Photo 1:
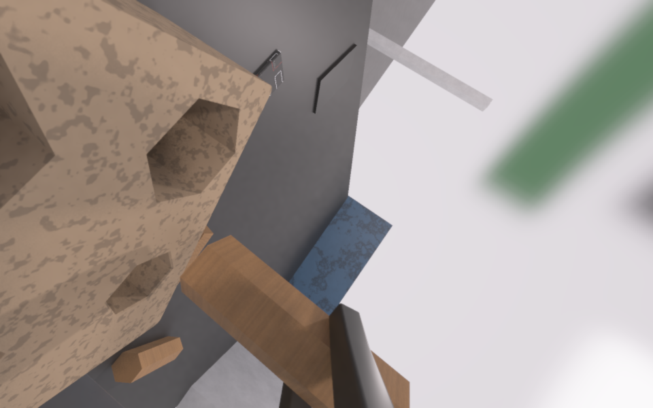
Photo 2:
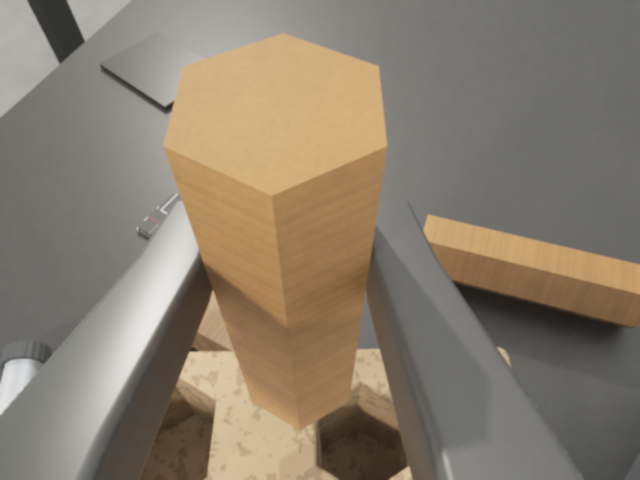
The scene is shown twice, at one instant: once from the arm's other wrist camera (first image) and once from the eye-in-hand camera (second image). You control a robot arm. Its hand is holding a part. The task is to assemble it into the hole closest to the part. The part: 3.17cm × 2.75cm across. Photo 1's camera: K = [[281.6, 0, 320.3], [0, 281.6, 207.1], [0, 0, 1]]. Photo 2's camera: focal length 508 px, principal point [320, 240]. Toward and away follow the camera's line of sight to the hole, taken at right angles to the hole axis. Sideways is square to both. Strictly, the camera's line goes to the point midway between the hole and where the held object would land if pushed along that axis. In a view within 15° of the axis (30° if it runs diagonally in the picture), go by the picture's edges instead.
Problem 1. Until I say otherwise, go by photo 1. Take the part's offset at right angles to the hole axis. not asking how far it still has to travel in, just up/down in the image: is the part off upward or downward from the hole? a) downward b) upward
b
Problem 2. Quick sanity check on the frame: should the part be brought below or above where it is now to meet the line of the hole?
Below
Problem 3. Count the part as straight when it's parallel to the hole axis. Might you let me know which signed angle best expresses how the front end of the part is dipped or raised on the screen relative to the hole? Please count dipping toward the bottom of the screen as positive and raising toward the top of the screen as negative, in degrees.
-3°
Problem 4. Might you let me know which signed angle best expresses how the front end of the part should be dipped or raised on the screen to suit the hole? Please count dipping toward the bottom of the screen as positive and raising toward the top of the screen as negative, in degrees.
+3°
